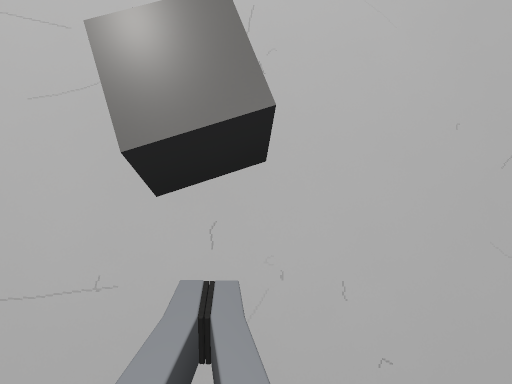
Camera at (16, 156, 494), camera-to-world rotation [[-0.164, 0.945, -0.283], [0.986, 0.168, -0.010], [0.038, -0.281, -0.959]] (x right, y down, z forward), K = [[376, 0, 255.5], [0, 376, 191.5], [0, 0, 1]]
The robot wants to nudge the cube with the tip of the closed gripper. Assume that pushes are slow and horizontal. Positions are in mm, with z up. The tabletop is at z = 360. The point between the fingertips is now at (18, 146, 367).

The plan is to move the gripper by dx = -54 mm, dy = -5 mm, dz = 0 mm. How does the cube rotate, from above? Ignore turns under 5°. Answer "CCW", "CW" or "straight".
CCW

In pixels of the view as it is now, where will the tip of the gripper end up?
(226, 146)

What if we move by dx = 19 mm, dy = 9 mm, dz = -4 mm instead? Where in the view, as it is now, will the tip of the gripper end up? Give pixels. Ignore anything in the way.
(227, 369)

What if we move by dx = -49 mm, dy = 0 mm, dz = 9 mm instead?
(236, 152)

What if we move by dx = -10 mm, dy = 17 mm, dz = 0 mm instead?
(268, 279)
